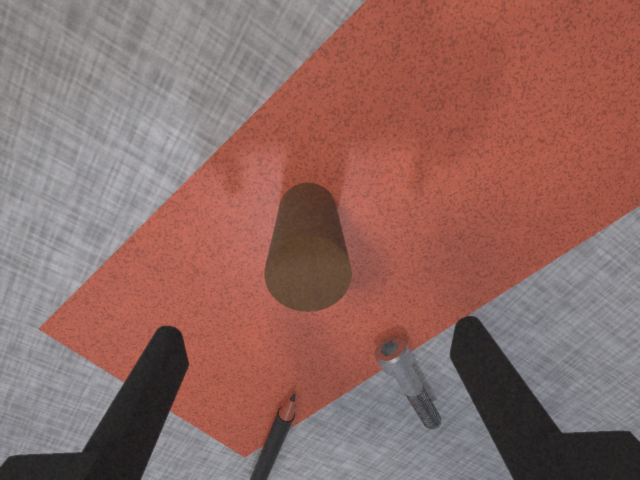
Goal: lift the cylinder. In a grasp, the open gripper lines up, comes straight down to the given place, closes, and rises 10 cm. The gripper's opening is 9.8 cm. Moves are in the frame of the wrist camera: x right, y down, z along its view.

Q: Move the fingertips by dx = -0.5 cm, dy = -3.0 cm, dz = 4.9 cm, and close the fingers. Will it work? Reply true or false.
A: true
